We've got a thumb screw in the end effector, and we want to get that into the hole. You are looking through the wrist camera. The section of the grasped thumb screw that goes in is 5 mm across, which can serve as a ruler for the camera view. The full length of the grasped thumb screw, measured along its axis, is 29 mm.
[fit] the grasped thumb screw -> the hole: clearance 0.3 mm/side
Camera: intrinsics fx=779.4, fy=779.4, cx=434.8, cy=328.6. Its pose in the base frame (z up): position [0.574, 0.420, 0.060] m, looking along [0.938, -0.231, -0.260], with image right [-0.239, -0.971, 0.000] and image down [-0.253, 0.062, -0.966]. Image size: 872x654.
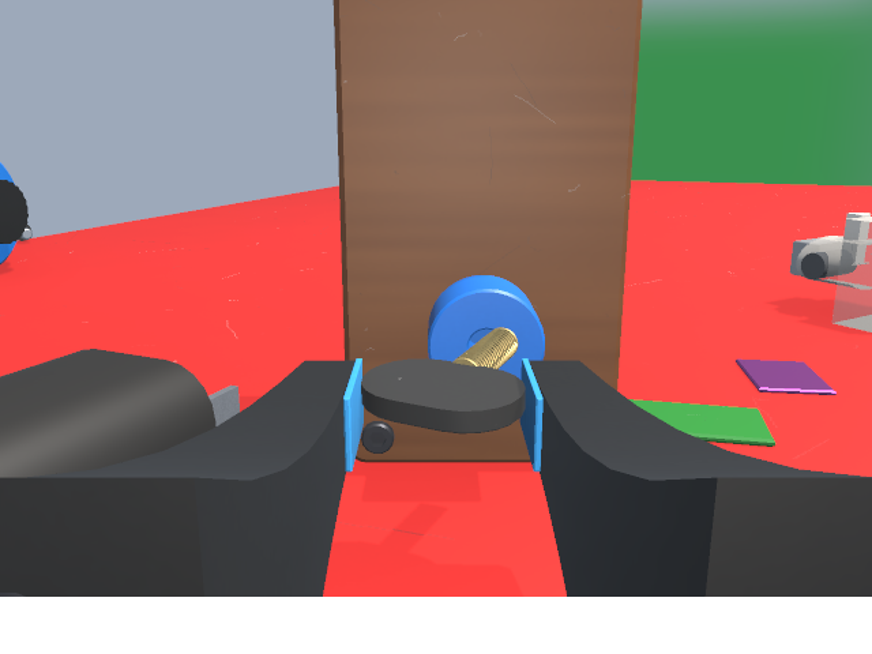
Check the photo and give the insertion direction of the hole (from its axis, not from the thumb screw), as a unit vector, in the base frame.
[0.97, -0.24, 0.00]

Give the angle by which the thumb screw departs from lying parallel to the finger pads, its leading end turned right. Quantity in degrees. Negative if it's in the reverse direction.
25.8

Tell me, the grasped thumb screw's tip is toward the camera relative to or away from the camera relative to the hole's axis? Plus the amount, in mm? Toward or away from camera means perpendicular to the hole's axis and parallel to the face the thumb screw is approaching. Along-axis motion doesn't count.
toward, 0.5 mm

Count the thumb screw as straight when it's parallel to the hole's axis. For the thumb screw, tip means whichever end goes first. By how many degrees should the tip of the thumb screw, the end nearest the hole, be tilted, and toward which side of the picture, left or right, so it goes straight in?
25.7° to the left

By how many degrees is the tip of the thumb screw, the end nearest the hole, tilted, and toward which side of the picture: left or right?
25.7° to the right

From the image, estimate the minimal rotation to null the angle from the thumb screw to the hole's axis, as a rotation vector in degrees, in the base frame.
[1, 3, 26]

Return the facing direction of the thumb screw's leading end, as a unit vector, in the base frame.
[0.77, -0.64, 0.05]
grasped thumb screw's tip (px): (503, 342)
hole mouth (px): (486, 347)
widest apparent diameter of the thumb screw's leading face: 32 px
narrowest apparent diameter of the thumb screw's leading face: 28 px
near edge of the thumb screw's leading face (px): (500, 327)
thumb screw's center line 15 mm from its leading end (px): (463, 375)
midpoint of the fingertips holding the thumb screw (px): (441, 390)
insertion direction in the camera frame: [0.00, -0.26, 0.97]
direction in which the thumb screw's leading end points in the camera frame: [0.43, -0.29, 0.85]
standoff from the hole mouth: 1.4 mm
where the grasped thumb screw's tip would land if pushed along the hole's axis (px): (502, 339)
